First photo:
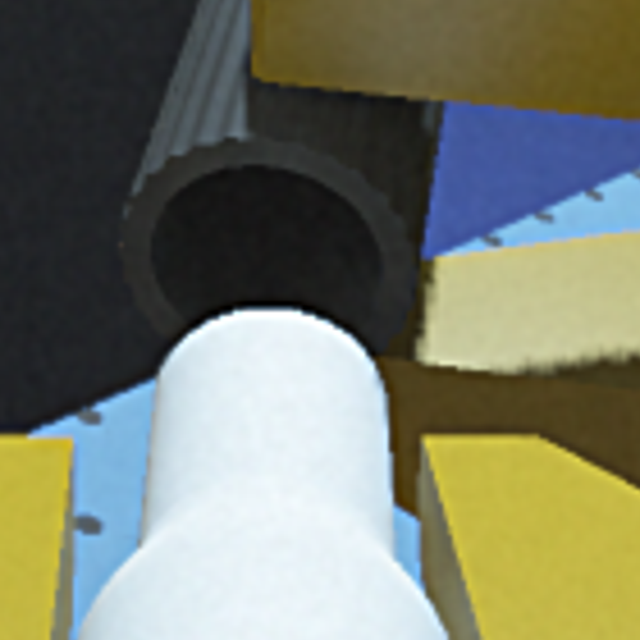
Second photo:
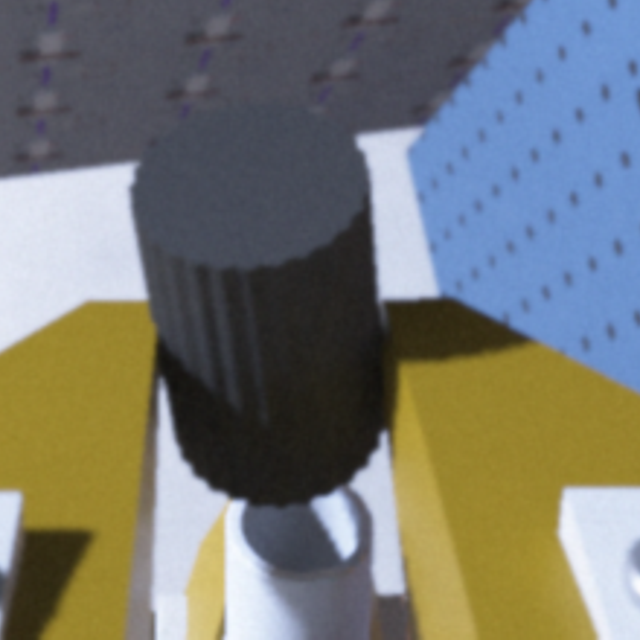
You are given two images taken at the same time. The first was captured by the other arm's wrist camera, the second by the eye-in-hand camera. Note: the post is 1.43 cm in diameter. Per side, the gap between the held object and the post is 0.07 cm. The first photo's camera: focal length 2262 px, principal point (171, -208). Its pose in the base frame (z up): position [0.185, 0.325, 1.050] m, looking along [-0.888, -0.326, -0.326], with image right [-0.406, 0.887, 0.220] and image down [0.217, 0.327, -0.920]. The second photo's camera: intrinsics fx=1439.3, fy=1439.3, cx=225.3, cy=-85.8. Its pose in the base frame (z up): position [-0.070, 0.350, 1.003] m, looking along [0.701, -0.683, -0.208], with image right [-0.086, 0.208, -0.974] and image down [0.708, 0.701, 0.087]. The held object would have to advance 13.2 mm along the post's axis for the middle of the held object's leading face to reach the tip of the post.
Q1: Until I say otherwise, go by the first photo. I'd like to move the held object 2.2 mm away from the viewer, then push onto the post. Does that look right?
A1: Not yet. Tilt the held object's tail end 8 deg to the left and 6 deg away from the viewer, pivoting on its leading end. Then make that move, and push it straight on.
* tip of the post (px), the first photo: (269, 409)
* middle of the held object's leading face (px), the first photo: (266, 264)
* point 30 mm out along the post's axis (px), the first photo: (275, 169)
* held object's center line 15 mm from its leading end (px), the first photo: (298, 138)
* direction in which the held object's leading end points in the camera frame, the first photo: [-0.19, 0.42, -0.89]
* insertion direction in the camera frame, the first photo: [-0.05, 0.33, -0.94]
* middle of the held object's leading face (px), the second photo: (279, 414)
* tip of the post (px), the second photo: (300, 523)
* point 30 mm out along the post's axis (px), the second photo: (306, 269)
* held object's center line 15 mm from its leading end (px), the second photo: (264, 300)
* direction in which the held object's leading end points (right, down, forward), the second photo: [0.11, 0.85, 0.52]
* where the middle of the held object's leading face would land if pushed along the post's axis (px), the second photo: (277, 519)
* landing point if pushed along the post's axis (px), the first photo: (262, 378)
